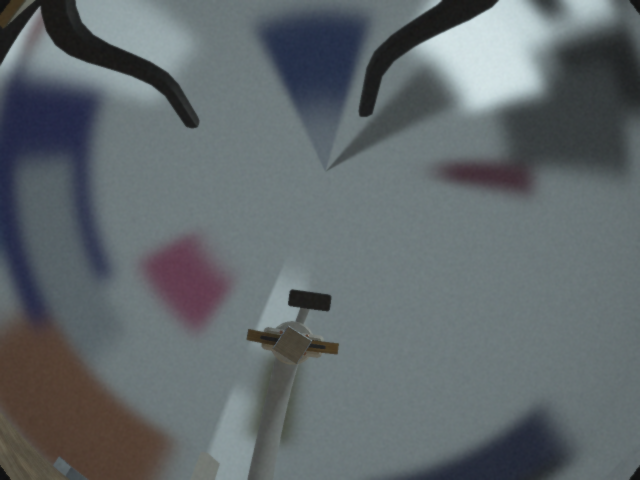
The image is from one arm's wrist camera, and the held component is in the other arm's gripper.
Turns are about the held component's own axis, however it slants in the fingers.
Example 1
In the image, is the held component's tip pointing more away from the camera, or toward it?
toward
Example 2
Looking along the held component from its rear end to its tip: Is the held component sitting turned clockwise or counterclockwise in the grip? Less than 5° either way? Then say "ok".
counterclockwise
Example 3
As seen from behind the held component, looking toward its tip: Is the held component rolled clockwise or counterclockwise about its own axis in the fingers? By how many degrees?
24° counterclockwise
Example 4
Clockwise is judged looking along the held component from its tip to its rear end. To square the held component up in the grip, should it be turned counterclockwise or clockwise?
counterclockwise
